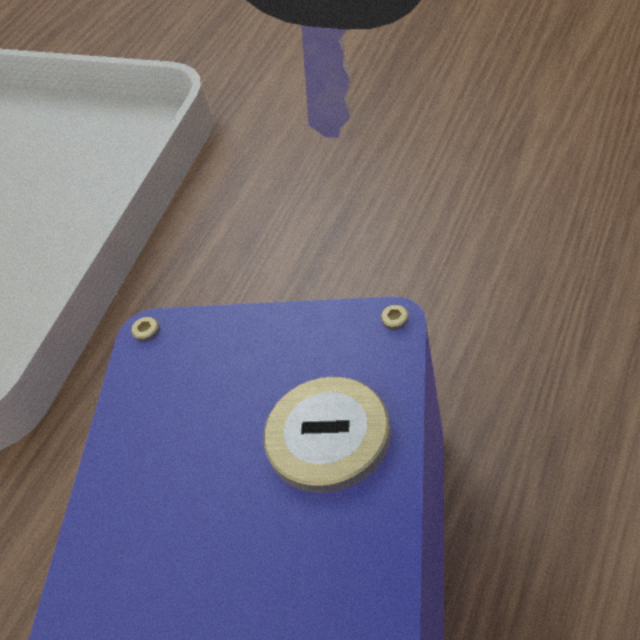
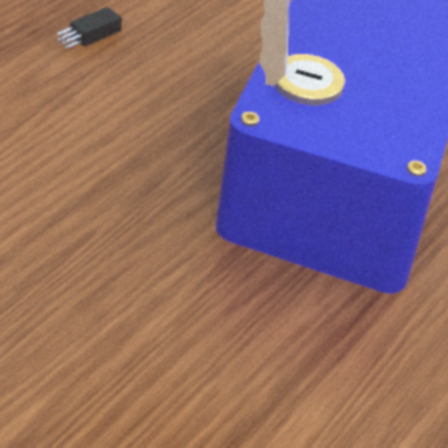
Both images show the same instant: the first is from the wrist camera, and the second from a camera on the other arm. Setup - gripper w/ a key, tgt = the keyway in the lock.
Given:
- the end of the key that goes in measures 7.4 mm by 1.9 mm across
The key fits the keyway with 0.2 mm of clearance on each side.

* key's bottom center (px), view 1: (332, 132)
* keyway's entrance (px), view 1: (325, 427)
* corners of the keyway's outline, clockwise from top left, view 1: (301, 421), (350, 419), (349, 432), (300, 434)
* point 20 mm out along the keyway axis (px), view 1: (298, 353)
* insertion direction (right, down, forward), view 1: [0.08, 0.59, 0.81]
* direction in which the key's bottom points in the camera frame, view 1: [-0.10, 0.33, 0.94]
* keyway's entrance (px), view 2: (309, 74)
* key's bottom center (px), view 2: (271, 83)
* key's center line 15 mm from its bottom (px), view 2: (272, 25)
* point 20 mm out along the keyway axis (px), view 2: (319, 17)
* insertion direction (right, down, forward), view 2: [-0.05, 0.82, 0.57]
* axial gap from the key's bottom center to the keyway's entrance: 25.1 mm
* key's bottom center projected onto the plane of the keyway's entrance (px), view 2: (258, 160)
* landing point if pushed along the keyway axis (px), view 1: (357, 239)
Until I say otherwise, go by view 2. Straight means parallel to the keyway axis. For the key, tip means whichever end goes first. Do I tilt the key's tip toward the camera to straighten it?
No.
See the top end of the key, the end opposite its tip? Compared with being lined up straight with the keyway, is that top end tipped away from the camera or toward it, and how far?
Away from the camera, 18 degrees.
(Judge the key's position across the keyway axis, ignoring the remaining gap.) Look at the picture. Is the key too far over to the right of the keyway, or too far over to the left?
left
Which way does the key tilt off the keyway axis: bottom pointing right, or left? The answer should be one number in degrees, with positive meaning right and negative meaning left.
8
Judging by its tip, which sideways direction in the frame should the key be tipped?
Left
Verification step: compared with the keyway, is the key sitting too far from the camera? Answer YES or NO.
NO
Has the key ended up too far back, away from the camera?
No
